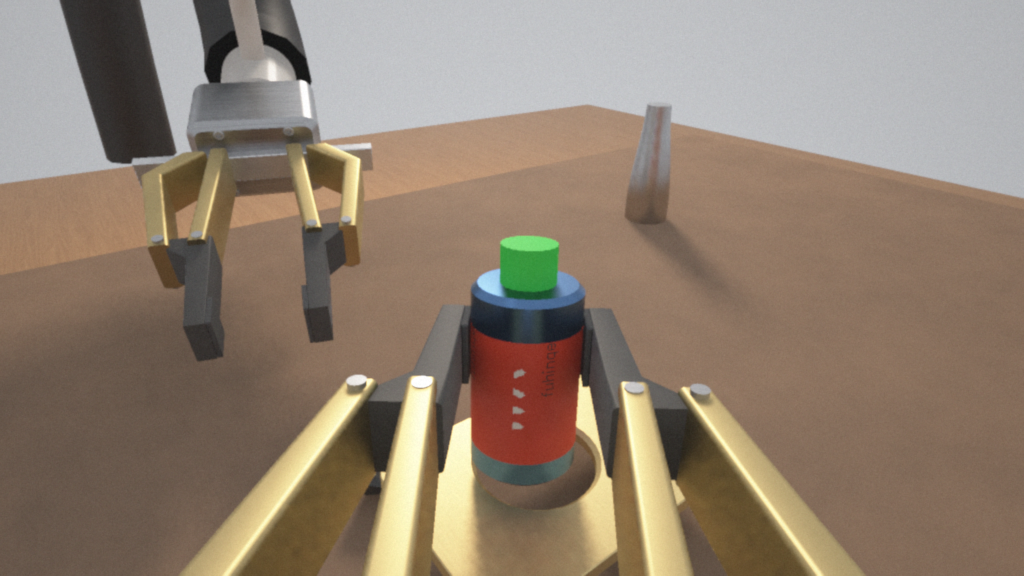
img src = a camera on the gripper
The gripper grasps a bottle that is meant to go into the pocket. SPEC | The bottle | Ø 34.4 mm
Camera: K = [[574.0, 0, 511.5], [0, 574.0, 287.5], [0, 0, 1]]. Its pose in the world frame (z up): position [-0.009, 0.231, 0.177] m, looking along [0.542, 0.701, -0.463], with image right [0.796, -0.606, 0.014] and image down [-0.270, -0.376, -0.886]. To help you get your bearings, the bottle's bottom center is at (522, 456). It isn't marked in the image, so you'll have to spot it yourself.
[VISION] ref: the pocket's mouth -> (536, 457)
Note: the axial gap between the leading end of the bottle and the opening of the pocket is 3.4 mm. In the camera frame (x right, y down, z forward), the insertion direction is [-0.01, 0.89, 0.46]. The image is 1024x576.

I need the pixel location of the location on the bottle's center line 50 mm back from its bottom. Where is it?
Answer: (527, 317)

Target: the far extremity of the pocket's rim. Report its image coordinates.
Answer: (537, 417)

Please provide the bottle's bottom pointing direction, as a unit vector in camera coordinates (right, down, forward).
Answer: [-0.02, 0.94, 0.33]

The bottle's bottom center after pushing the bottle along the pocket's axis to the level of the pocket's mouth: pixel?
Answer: (522, 463)

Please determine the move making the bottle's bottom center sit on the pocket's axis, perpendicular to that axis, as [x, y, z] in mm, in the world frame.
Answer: [5.5, -0.8, 0.0]

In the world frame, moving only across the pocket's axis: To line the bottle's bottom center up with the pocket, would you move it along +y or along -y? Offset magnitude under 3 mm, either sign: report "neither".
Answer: neither

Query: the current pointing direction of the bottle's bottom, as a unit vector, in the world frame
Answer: [-0.09, -0.11, -0.99]

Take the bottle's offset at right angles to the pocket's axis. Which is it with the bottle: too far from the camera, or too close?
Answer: Too close to the camera, 2.9 mm.

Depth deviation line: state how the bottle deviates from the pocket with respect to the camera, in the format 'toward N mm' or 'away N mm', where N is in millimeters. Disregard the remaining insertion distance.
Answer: toward 2.9 mm

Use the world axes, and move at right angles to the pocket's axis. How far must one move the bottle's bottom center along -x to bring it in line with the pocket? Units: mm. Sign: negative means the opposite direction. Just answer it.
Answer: -5.5

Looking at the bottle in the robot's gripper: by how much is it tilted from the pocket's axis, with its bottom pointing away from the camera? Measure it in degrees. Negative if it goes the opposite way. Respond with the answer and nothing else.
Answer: -8.1

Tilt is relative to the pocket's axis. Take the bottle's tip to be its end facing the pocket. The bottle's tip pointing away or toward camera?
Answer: toward

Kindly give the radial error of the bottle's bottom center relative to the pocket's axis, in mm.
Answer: 5.6 mm
